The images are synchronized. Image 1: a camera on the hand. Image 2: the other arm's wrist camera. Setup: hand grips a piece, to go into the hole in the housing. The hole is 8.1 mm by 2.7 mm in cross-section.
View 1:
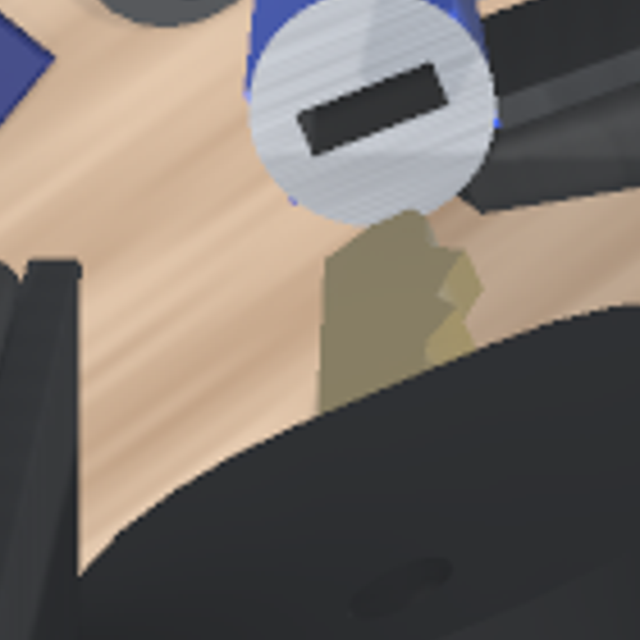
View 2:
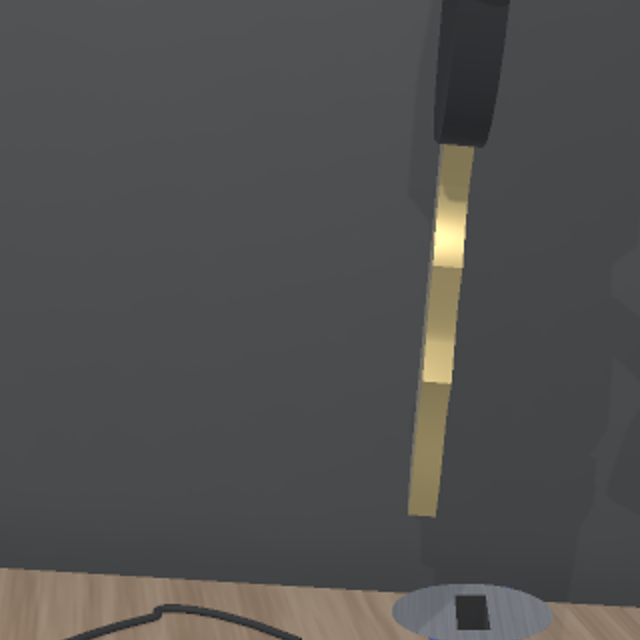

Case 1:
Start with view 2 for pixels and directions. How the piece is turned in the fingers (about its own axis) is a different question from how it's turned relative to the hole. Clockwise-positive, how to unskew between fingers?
+25°
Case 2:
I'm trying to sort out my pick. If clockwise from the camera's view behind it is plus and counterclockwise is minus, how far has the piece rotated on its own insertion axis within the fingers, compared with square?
-25°
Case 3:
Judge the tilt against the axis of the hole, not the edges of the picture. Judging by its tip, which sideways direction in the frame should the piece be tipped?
Right
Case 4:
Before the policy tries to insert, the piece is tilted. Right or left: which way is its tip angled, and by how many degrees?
Left, 4 degrees
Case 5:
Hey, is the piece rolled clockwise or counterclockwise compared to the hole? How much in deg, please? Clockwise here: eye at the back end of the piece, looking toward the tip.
1° counterclockwise
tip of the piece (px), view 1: (399, 235)
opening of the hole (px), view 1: (372, 109)
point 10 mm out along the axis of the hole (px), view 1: (374, 166)
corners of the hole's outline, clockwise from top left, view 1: (294, 113), (431, 60), (449, 104), (313, 157)
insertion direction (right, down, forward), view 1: [-0.03, -0.24, 0.97]
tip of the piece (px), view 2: (421, 511)
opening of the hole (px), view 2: (472, 612)
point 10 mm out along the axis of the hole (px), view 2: (475, 498)
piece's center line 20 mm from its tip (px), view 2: (445, 266)
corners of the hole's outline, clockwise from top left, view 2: (454, 594), (485, 595), (490, 630), (457, 630)
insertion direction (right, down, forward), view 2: [-0.02, 0.95, 0.30]
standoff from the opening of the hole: 8.7 mm
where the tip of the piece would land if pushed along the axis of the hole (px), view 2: (419, 610)
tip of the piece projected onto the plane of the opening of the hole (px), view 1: (396, 181)
